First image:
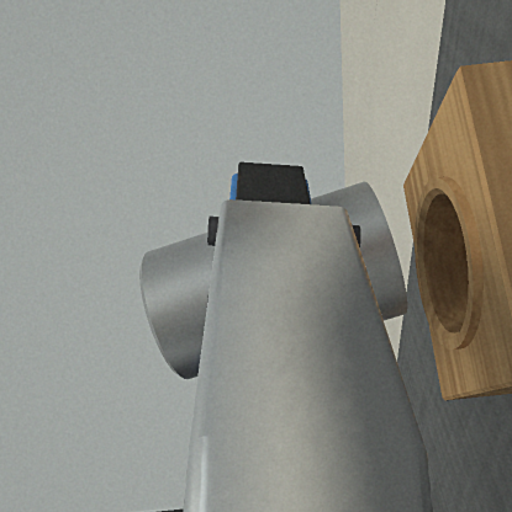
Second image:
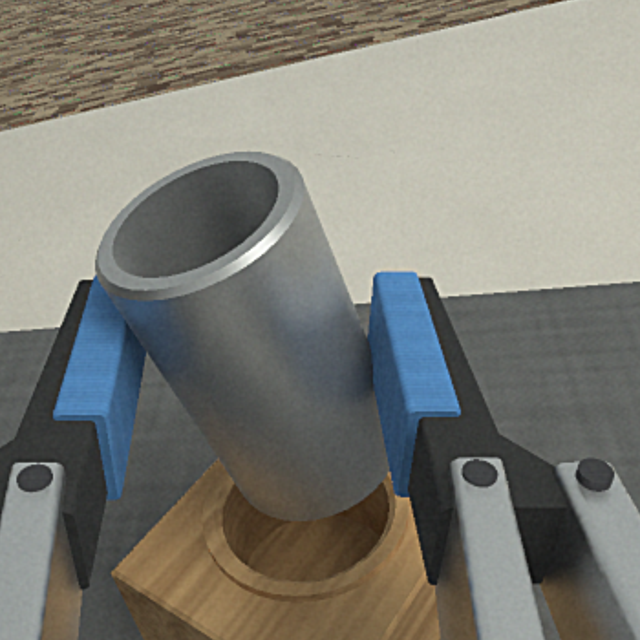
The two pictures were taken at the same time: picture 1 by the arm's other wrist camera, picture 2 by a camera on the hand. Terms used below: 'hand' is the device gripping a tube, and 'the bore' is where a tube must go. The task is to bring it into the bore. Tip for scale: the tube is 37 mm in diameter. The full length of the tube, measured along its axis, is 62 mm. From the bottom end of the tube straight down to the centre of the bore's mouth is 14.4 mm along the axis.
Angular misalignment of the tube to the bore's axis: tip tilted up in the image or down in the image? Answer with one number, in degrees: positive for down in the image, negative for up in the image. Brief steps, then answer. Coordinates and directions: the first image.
Tip at (383, 248)
50 mm back along its center line: (207, 303)
If it were straight, that would be at (197, 268)
The difference has a component of 36.0 px down in the image
At about 3.67 px/mm, that's 36.0 / 3.67 = 9.8 mm
Its rear end leans asin(9.8 / 50) = 11° that way, so its tip points up in the image
=> -11
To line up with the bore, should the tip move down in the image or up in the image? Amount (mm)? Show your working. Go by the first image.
Tip at (383, 248), bore at (439, 264)
Gap along the axis ≈ 14.4 mm
Pushed straight in, it lands at (437, 242)
Its miss has a component of 21.9 px up in the image
Scale that way ≈ 3.74 px/mm
Offset = 21.9 / 3.74 = 5.9 mm
=> Down, 5.9 mm
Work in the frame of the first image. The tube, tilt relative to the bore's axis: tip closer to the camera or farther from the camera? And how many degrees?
Closer, 4°
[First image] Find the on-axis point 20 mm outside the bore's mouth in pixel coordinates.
(364, 272)
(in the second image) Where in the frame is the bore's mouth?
(303, 503)
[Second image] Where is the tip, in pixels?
(315, 445)
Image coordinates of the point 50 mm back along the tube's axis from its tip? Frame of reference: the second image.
(222, 270)
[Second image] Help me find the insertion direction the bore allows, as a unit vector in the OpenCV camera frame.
[0.17, 0.76, 0.63]
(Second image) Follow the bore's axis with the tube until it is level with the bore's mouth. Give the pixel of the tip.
(323, 489)
